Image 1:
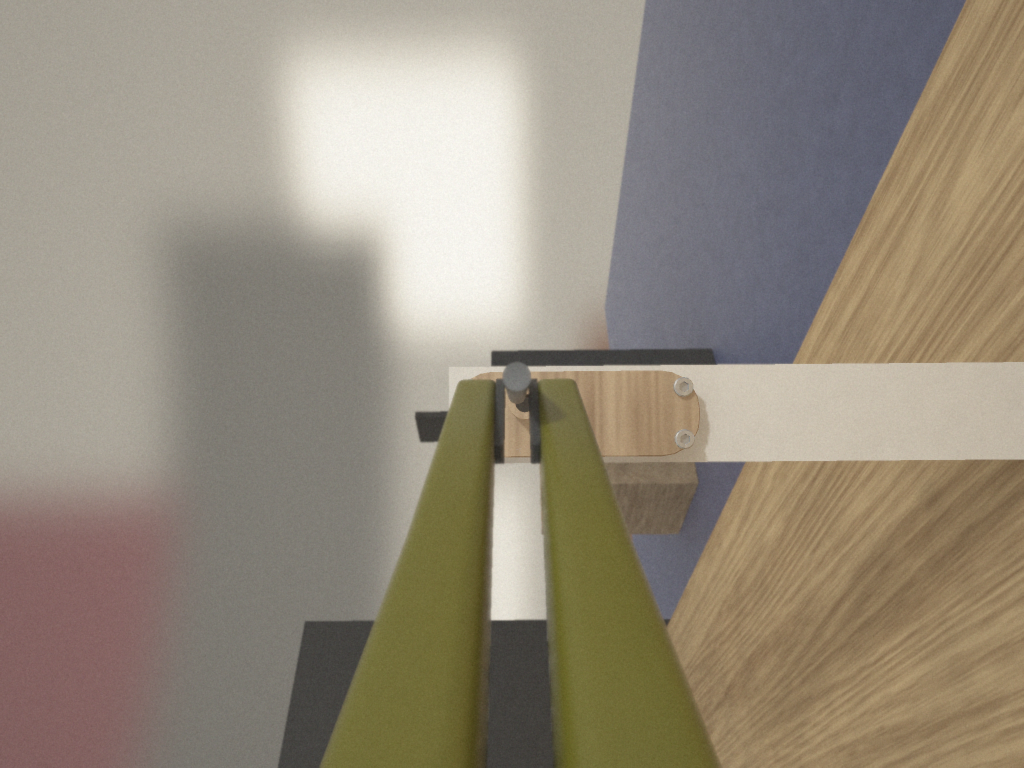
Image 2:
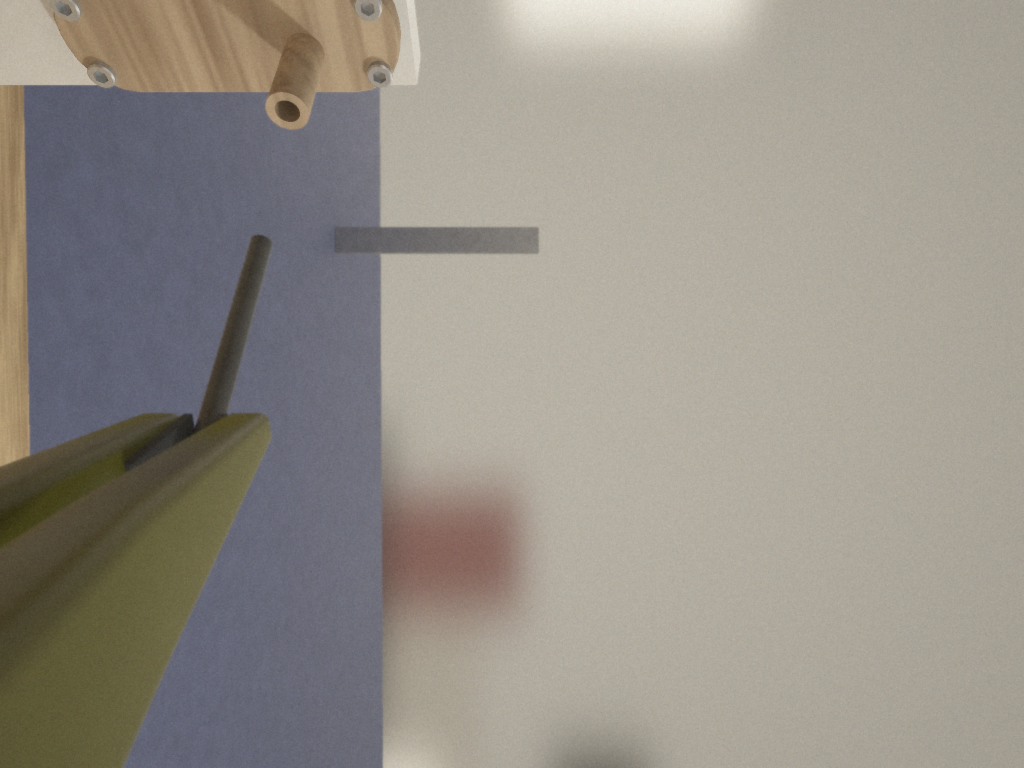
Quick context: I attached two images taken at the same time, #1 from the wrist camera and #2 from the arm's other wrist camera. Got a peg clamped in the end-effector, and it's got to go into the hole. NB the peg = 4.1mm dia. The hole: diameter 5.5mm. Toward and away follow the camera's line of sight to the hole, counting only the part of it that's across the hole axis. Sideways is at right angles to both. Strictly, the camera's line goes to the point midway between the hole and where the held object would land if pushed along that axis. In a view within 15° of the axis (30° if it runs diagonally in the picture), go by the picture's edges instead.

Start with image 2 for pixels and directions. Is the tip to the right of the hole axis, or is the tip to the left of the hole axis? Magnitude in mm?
right, 2.2 mm

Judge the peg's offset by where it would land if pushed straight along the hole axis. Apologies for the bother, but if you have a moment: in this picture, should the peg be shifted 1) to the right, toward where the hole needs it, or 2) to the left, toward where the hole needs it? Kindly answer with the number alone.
2

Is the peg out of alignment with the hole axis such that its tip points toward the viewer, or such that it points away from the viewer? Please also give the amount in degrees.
0°
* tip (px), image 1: (516, 395)
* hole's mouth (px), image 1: (524, 402)
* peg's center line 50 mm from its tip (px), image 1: (516, 381)
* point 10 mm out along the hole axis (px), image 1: (525, 401)
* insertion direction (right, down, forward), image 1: [0.01, 0.06, 1.00]
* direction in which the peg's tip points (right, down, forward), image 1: [0.01, 0.06, 1.00]
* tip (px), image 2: (261, 242)
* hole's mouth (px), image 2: (287, 111)
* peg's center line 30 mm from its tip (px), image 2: (224, 371)
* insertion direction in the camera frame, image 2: [0.00, -0.83, 0.56]
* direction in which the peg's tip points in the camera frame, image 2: [0.00, -0.83, 0.56]
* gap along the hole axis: 40.2 mm
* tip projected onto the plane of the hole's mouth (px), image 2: (298, 113)
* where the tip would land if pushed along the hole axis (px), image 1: (516, 401)
